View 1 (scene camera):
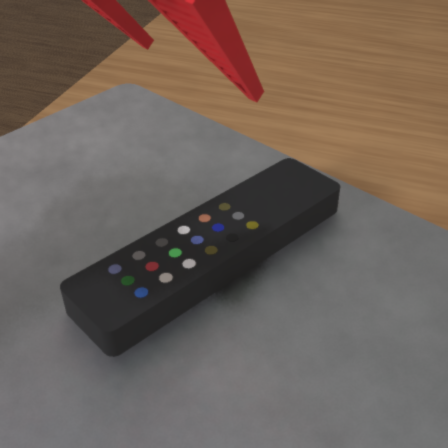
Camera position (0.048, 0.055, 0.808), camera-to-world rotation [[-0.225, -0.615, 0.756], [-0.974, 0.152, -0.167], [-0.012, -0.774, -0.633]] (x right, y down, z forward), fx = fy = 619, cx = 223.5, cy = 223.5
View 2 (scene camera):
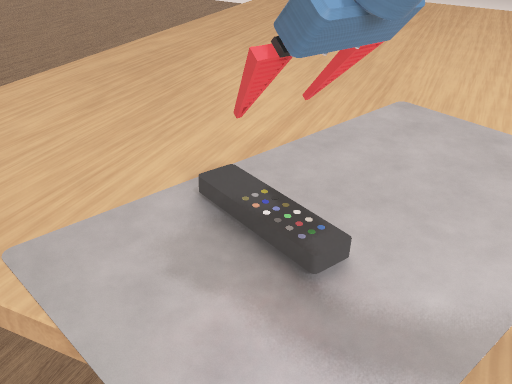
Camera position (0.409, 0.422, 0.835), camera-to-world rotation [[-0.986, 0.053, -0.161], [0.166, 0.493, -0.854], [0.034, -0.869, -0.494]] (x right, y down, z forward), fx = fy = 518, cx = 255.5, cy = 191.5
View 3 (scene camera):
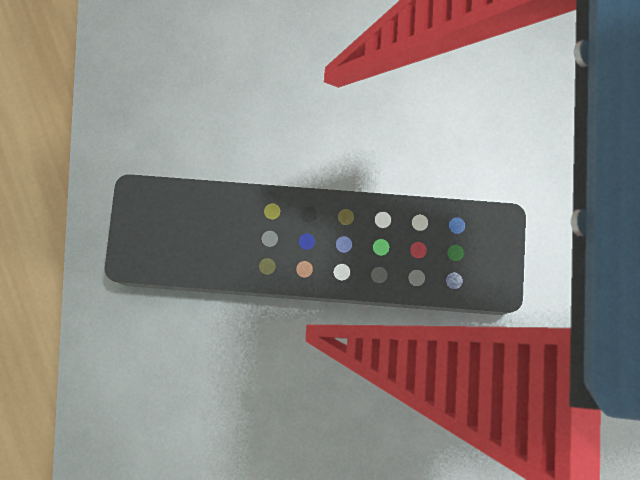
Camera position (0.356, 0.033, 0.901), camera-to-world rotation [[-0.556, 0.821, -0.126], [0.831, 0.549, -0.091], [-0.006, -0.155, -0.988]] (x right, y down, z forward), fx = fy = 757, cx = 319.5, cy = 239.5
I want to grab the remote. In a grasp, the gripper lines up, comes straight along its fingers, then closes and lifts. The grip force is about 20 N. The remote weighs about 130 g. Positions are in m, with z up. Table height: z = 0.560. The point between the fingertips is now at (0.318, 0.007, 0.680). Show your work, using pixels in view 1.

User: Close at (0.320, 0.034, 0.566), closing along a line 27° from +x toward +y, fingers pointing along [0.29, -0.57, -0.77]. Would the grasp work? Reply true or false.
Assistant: Open fingertips: (125, 222) and (198, 285)
Their height above the table: 0.006 m
Way in: a finger hits the remote at (181, 285).
Answer: false
